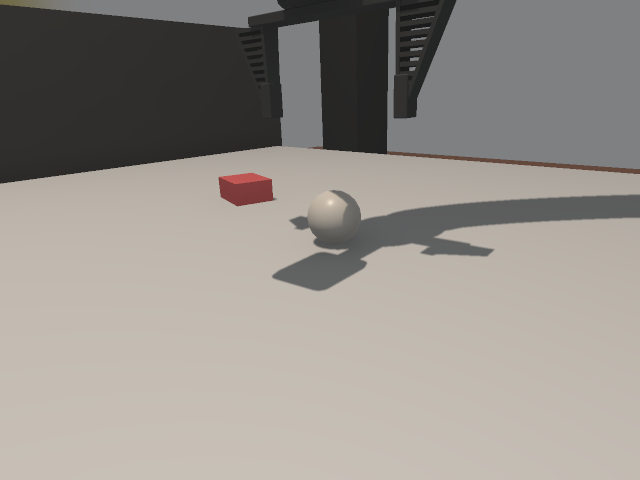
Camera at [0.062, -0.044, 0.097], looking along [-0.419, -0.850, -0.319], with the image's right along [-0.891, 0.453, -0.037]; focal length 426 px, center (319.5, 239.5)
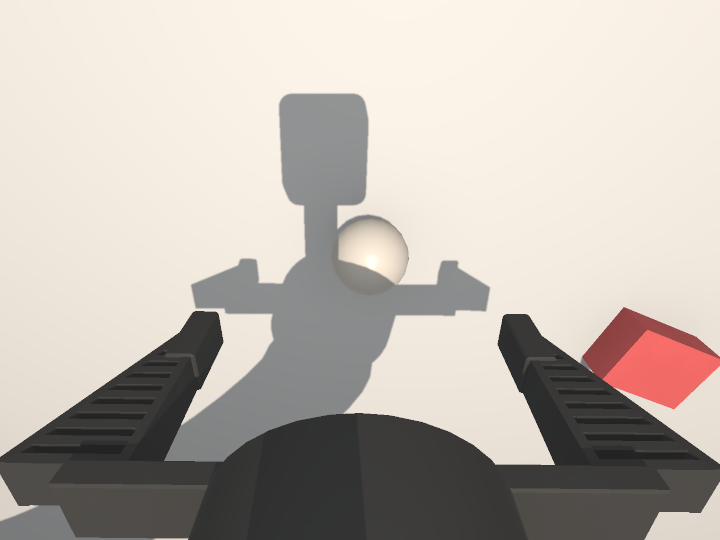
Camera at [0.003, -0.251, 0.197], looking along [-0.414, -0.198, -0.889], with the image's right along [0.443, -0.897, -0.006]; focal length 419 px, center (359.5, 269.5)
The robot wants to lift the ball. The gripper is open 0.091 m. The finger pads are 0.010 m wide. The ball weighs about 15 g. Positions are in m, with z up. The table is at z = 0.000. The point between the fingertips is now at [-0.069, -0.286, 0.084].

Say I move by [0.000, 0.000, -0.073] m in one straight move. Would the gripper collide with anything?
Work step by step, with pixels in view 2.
Path of the gripper's tip: [360, 328] to [361, 240]
Height above the table: 0.084 m to 0.011 m
Nothing is in the way.
Answer: No.

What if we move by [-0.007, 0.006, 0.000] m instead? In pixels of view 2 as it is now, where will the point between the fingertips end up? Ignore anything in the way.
[334, 337]

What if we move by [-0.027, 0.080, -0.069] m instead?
[179, 221]

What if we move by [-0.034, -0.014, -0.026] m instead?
[354, 364]

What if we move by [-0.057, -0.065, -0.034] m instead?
[429, 424]
